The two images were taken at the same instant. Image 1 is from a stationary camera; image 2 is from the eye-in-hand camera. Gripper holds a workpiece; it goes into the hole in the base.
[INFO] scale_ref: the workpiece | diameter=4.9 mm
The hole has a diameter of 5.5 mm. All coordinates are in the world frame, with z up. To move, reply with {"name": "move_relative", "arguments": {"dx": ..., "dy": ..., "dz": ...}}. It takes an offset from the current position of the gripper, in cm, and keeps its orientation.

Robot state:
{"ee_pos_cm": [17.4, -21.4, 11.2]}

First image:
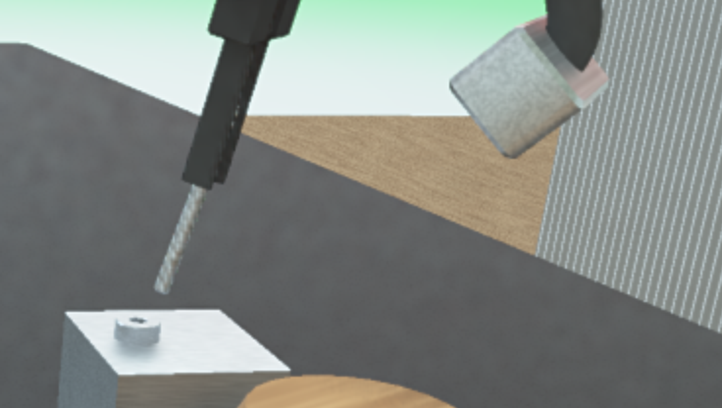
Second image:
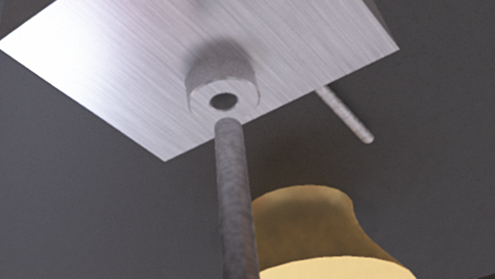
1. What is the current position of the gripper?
[17.4, -21.4, 11.2]
